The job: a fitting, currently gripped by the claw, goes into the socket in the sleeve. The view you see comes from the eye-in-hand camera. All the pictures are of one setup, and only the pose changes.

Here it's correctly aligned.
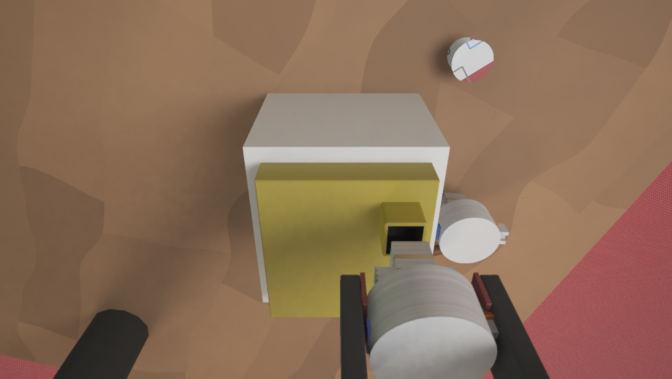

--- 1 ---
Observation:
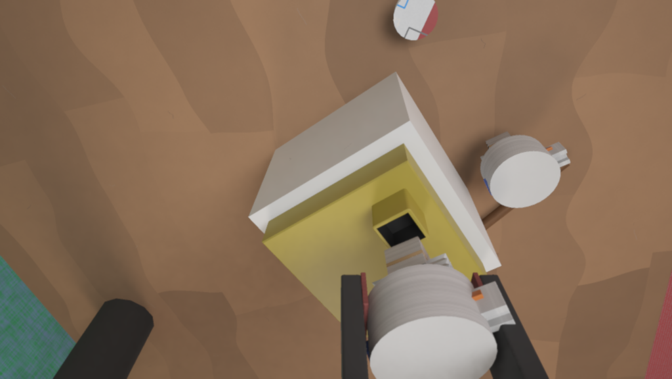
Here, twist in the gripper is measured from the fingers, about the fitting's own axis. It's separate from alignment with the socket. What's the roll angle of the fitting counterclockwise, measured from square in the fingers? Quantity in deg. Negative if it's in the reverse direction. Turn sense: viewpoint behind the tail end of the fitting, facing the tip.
29
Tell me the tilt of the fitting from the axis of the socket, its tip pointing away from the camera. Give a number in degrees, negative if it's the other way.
0
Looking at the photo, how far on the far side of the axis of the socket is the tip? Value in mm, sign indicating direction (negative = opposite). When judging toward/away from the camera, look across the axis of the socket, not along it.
4.9
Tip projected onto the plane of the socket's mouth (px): [405, 241]
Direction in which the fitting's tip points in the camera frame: [0.00, -0.52, 0.86]

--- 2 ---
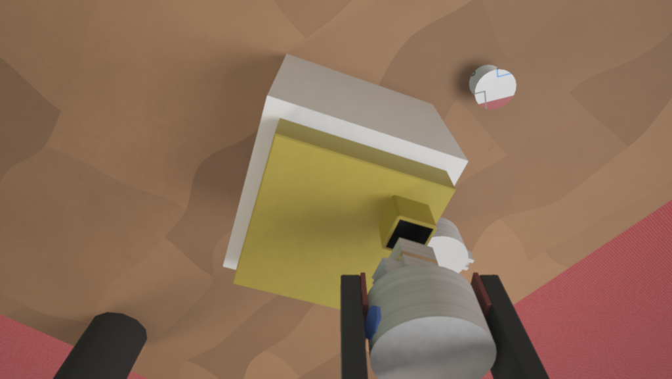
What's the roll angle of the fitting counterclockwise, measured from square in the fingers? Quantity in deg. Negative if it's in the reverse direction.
-20
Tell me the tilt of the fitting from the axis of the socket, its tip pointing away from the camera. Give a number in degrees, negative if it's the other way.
0
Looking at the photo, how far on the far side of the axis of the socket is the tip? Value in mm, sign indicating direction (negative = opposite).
3.1
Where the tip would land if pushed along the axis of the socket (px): [405, 244]
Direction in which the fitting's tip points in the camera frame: [0.00, -0.52, 0.86]

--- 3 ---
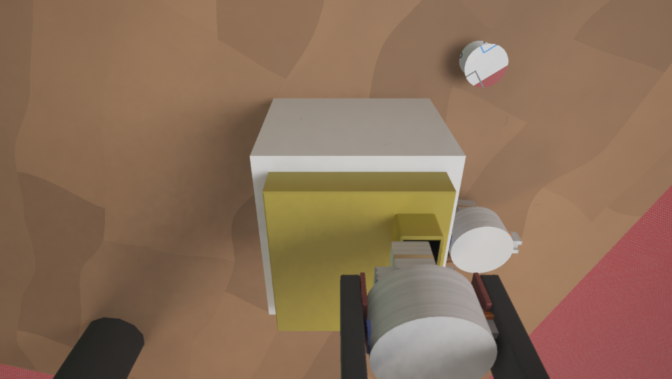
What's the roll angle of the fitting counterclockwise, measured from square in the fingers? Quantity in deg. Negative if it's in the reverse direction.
0
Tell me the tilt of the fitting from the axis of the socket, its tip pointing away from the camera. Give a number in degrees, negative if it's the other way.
0
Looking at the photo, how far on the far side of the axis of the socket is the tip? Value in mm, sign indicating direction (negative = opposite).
-1.6
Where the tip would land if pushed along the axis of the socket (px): [407, 254]
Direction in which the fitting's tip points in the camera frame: [0.00, -0.52, 0.86]

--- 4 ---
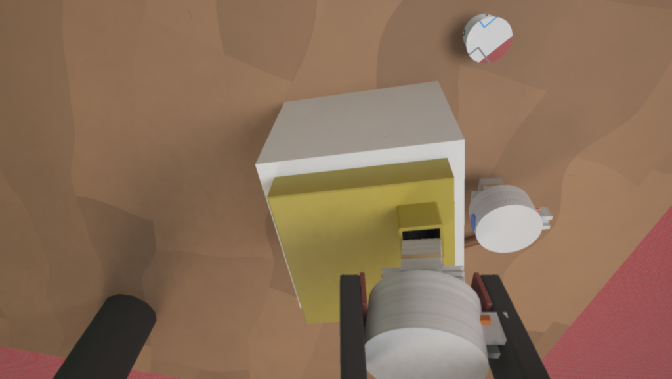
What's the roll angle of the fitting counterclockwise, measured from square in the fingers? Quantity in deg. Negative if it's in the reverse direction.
14
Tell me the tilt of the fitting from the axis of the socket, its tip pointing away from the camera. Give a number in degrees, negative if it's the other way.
-2
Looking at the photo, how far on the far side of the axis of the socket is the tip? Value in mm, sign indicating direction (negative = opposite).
0.0
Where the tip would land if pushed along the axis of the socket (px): [421, 243]
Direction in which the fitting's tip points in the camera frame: [0.17, -0.60, 0.78]

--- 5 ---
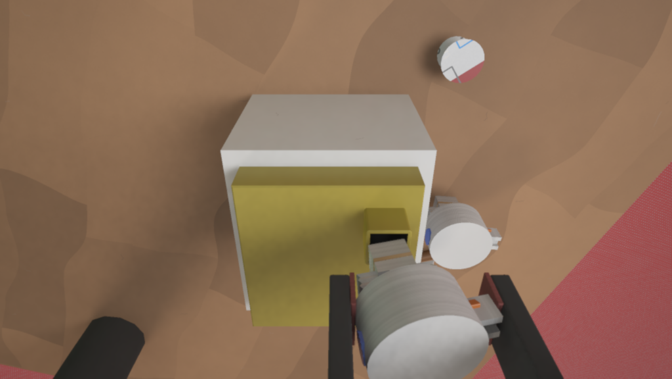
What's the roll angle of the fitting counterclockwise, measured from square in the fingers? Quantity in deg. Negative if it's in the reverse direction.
5
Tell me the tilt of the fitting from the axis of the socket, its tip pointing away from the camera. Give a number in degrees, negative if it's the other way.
-2
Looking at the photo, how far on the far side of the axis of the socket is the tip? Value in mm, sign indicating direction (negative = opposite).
1.8
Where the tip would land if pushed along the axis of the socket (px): [385, 252]
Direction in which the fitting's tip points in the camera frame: [-0.16, -0.51, 0.84]

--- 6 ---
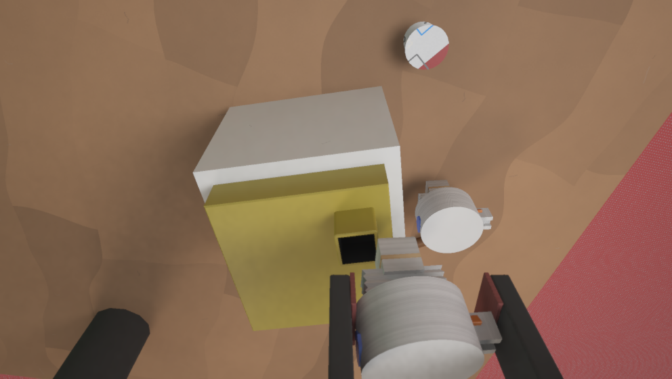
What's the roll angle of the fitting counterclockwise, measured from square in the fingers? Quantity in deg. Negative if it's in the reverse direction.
0
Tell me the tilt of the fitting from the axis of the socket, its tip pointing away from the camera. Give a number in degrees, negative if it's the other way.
-9
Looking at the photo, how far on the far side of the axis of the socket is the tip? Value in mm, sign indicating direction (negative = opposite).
-3.1
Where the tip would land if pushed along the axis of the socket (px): [392, 239]
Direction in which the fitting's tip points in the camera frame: [-0.08, -0.67, 0.74]

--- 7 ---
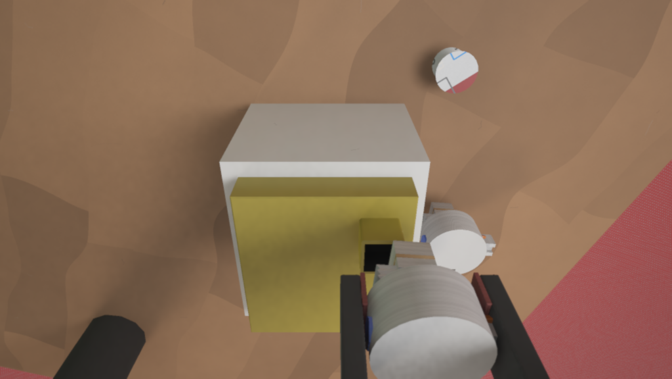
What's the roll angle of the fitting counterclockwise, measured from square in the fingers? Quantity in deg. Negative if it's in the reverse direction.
-4
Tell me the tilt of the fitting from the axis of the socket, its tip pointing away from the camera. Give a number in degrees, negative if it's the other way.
0
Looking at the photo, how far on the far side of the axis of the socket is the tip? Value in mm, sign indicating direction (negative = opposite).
-2.2
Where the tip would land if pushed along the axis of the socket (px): [406, 250]
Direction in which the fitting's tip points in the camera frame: [0.00, -0.52, 0.86]
